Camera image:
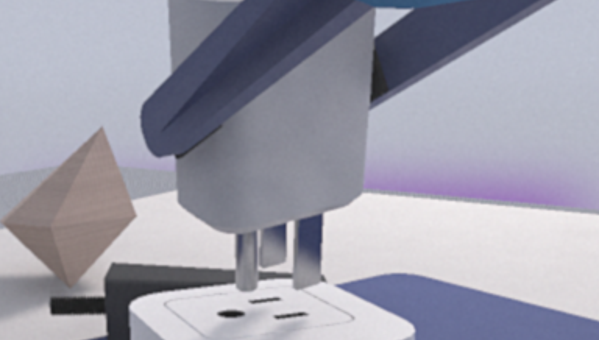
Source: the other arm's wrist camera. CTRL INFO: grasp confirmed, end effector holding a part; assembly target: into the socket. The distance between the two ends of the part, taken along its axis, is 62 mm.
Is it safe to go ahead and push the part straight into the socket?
Not yet. Swing the part's rear end 11.8° farther from the camera, pivoting on its lower end. Roll it 8.6° clockwise, as seen from its rear end. Move the part 2.9 mm left and 1.8 mm closer to the camera. Then push it straight in.
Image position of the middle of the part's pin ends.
[269, 281]
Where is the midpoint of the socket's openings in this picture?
[256, 310]
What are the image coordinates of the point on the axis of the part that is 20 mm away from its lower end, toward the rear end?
[270, 193]
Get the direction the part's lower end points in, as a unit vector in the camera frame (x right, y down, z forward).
[0.02, 0.85, 0.53]
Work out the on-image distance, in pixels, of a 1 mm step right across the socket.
4.6
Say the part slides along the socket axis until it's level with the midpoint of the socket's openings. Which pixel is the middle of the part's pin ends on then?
[269, 308]
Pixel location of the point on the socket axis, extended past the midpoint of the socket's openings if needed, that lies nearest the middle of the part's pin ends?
[256, 283]
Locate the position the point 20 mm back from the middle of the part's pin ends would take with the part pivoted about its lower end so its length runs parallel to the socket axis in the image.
[270, 188]
